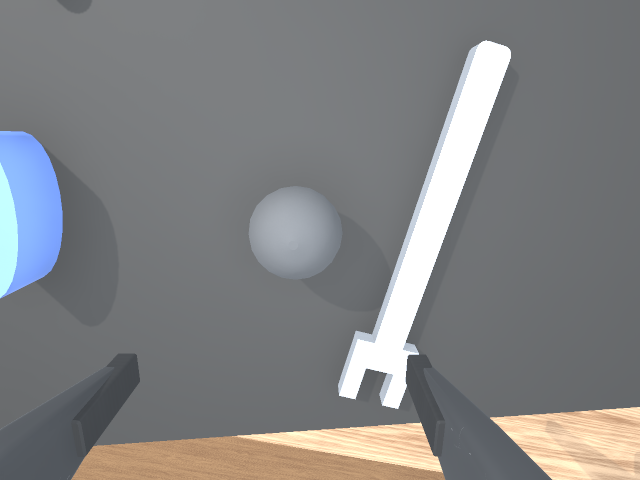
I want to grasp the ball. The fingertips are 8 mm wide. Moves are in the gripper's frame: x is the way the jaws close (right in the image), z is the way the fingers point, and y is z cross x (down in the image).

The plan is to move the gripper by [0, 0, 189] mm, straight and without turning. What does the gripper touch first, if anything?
The table

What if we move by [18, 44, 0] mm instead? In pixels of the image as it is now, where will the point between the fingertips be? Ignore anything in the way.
[325, 474]

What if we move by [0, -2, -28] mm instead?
[261, 427]
